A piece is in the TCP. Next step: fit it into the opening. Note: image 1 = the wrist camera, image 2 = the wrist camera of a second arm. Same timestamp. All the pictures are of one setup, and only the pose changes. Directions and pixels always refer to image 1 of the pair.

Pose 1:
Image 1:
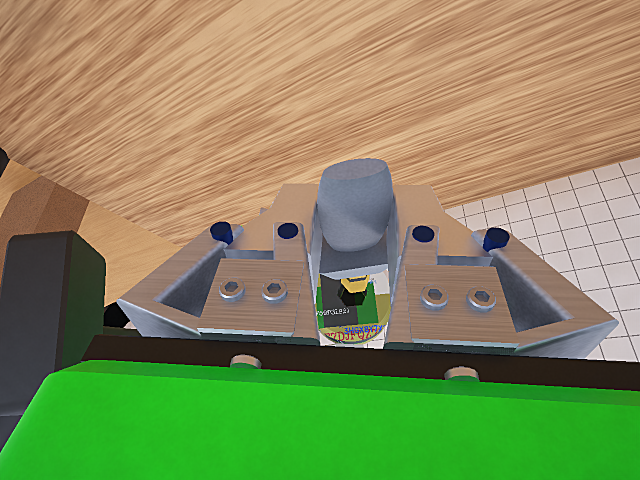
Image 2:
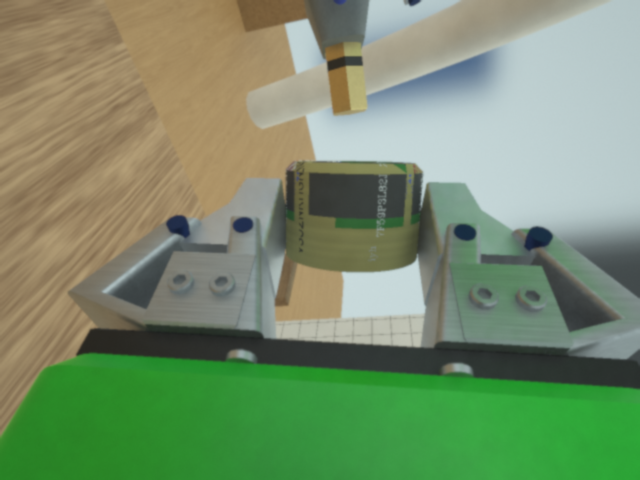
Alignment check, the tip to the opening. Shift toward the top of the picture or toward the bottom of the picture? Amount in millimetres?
1.4 mm down
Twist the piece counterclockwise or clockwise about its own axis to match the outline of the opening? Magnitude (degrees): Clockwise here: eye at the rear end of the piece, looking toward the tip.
3.6 deg clockwise
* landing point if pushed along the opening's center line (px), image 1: (355, 288)

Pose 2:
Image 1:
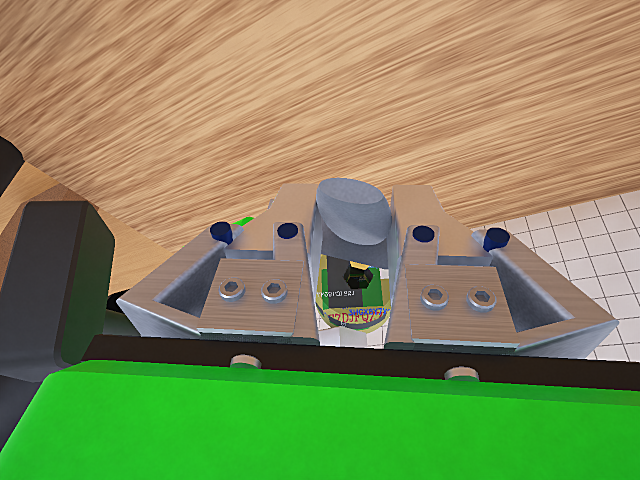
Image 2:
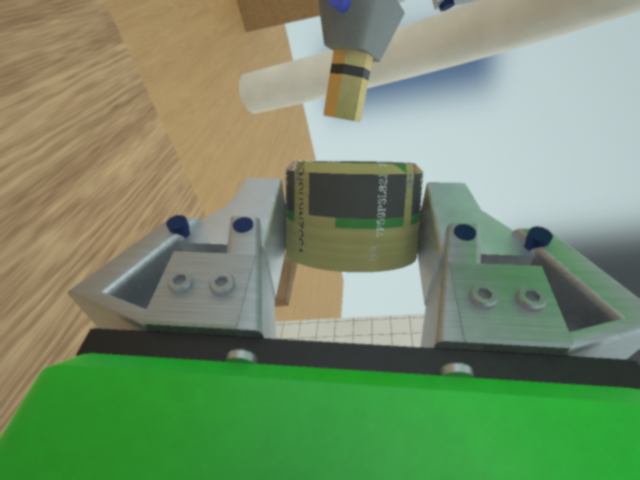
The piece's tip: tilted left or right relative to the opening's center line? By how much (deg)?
3.1 deg right
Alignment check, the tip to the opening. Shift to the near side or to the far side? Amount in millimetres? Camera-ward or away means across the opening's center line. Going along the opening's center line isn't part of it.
3.6 mm to the near side
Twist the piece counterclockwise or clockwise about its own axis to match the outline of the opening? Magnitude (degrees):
18.2 deg counterclockwise
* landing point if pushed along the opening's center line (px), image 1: (360, 267)
